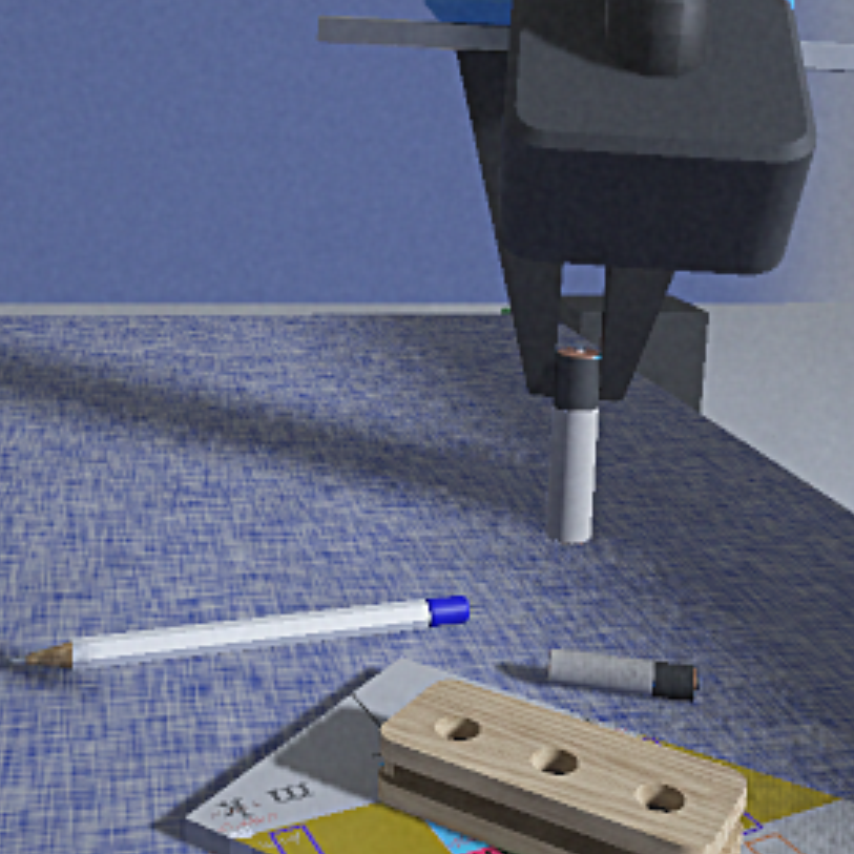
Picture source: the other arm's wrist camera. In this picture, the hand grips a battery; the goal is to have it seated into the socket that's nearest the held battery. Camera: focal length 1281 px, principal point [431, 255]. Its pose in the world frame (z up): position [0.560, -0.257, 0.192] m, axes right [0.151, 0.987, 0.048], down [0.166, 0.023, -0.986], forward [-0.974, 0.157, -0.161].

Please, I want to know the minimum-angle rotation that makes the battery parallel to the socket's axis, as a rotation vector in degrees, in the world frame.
[0, 1, 0]
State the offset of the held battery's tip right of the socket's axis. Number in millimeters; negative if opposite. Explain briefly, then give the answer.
Leading end at [567, 536], socket at [554, 761]
Gap along the axis ≈ 57.2 mm
Pushed straight in, it lands at [552, 762]
Its miss has a component of 2.7 px left
Scale that way ≈ 4.19 px/mm
Offset = 2.7 / 4.19 = 0.6 mm
Final answer: -0.6
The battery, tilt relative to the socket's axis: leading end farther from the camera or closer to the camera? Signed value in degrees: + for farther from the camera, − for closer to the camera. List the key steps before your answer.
If it were straight, the battery would be seen about 69° from end-on
It's seen about 69° from end-on
Its back end leans 69 - 69 = 0°
Final answer: 0
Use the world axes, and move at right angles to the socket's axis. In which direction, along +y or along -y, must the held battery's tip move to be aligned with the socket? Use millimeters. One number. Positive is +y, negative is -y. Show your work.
Move right ≈ 0.6 mm, along [0.28, 0.96, 0.00]
Move farther from the camera ≈ 0.5 mm, along [-0.96, 0.28, 0.00]
y: 0.6 × 0.96 + 0.5 × 0.28 = 0.7 mm
Final answer: 0.7
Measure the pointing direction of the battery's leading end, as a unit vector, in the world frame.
[0.01, 0.01, -1.00]
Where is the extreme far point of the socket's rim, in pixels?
[555, 748]
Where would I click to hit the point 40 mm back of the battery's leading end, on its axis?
[577, 369]
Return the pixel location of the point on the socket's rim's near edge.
[554, 774]
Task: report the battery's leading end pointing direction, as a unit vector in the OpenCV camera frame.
[-0.04, 0.99, 0.15]
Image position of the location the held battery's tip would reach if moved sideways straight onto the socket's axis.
[570, 535]
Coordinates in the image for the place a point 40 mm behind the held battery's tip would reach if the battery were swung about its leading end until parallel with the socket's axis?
[579, 369]
